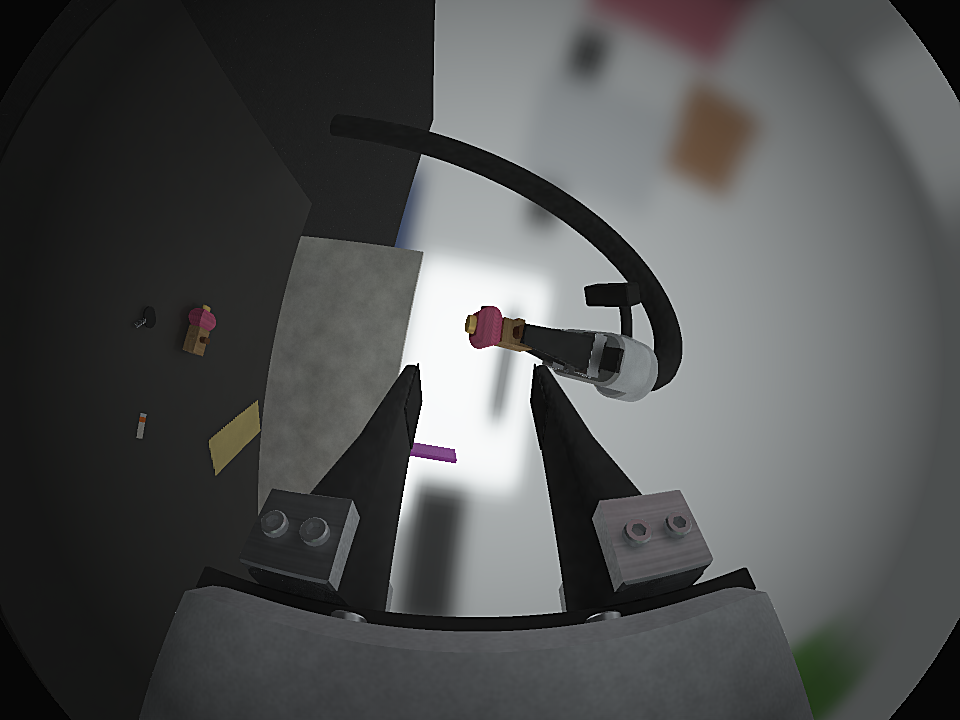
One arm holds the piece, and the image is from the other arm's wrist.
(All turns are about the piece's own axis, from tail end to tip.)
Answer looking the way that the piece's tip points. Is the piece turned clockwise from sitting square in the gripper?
yes
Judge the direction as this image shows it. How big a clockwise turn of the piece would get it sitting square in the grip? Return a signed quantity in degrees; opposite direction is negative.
12
